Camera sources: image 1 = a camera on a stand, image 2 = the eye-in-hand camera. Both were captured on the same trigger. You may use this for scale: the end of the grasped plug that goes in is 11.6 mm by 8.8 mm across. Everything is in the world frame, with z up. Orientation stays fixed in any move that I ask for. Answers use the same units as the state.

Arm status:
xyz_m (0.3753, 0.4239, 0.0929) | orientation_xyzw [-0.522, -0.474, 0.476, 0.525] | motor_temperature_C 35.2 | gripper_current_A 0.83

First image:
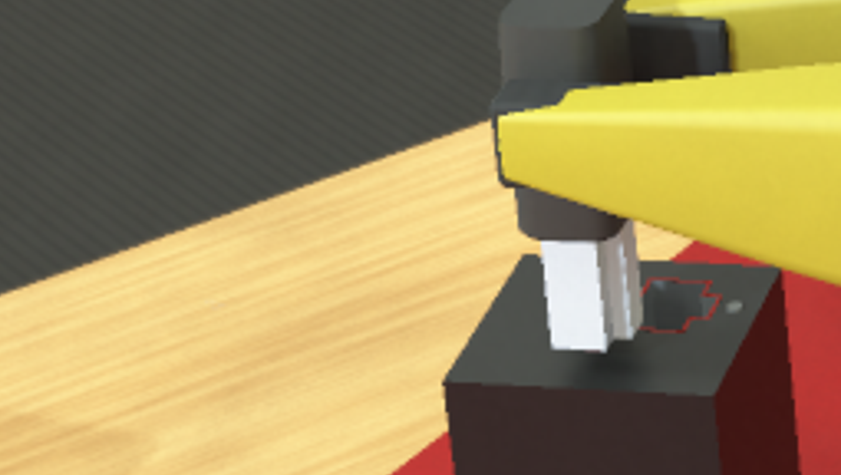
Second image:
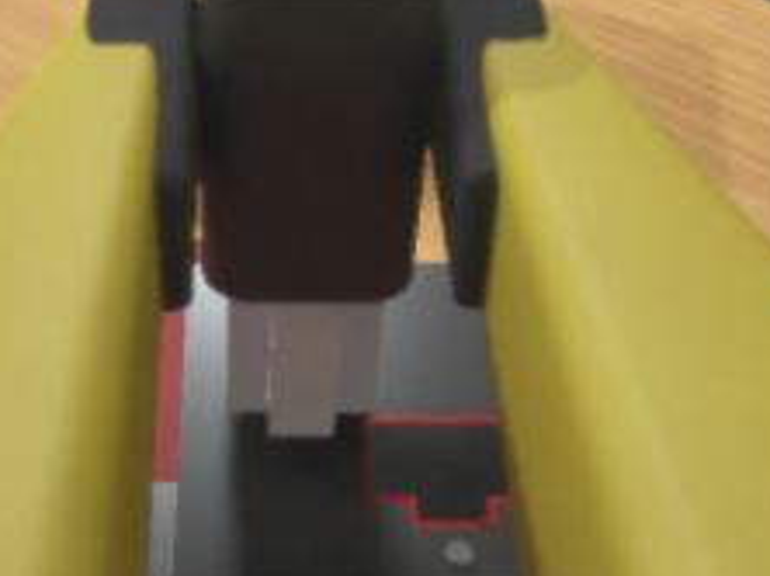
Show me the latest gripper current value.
0.83 A
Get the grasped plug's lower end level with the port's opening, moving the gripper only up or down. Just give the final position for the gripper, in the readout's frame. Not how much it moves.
(0.3753, 0.4239, 0.0902)
